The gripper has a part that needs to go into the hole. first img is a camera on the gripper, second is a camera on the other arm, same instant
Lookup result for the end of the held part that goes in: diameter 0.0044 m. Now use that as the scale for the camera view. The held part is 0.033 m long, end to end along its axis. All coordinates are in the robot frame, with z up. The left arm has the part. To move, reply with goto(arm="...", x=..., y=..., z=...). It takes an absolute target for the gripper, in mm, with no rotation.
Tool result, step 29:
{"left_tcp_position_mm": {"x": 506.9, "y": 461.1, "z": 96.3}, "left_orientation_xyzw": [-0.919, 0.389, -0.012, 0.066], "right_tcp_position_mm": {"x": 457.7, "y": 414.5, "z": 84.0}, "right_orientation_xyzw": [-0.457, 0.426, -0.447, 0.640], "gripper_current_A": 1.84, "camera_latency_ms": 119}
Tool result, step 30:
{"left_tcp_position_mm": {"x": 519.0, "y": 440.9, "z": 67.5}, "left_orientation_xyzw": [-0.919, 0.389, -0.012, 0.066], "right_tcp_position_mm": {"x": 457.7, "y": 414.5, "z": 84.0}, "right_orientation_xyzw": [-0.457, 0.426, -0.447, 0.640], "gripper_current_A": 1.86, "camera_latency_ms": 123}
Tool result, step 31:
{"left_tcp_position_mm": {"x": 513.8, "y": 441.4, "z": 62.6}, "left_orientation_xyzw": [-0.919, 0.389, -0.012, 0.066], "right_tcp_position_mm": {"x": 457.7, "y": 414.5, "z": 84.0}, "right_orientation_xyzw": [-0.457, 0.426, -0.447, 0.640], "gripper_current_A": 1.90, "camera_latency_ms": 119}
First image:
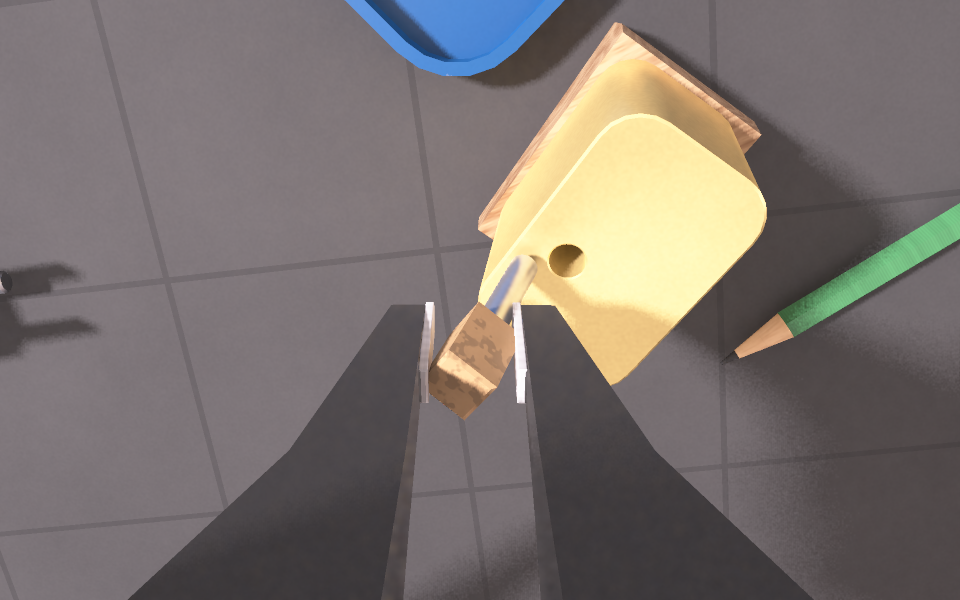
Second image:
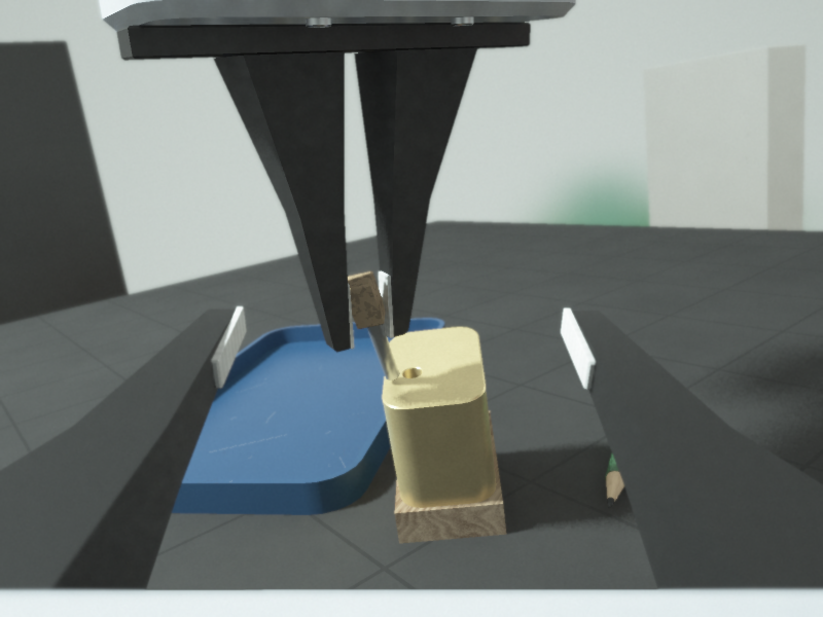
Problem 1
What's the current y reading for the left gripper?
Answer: 441.4 mm
